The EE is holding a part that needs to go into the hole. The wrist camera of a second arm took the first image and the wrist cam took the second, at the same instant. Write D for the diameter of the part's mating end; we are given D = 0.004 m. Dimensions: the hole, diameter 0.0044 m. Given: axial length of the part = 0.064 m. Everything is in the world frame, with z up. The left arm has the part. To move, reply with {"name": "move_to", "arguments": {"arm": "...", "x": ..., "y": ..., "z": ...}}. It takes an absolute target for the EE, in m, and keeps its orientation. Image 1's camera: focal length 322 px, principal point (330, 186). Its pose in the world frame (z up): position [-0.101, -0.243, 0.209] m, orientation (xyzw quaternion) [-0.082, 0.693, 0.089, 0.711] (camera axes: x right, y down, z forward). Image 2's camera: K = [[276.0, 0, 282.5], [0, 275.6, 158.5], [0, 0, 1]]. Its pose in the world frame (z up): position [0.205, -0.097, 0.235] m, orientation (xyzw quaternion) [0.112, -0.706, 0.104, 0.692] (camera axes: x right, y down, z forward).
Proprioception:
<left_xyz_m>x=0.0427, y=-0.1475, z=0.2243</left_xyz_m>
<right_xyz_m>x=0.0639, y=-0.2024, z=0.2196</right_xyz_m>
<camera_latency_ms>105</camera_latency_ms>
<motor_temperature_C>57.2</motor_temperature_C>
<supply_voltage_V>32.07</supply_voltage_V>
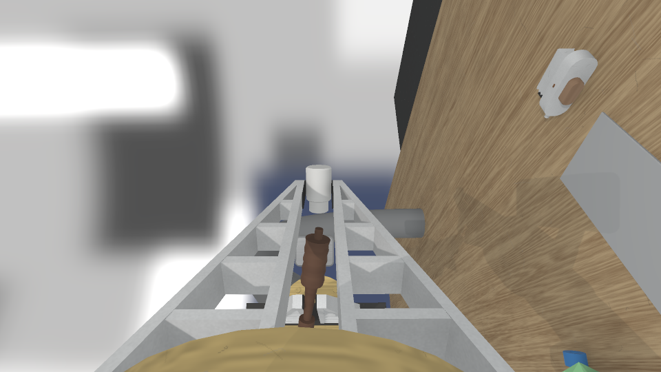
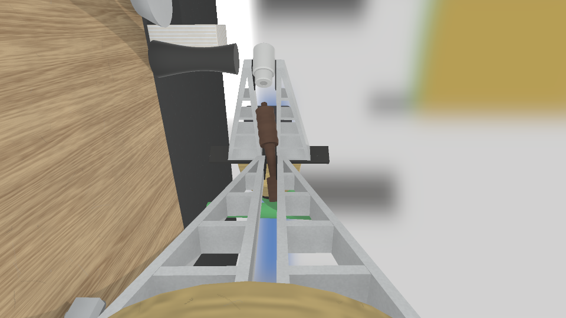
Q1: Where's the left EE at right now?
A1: x=0.0427, y=-0.1475, z=0.2243
